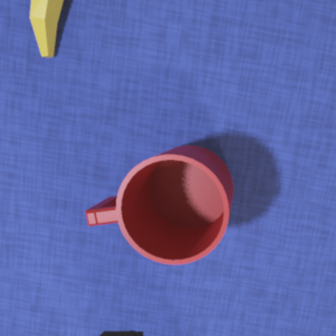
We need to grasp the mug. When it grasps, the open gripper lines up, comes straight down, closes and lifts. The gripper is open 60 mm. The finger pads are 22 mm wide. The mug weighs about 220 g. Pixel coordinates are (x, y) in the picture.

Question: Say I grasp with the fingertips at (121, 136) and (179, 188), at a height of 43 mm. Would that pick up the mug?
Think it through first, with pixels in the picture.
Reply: Way in: clear.
The fingers overlap it by 45 mm from their tips.
Width at the pads: 6 mm
Once gripped, the pads press on it about 5° from head-on.
Weight: about 220 g
Center of mass: (176, 198), 34 mm horizontally from the middle of where it's gripped
The pads can hold that.
Answer: Yes.
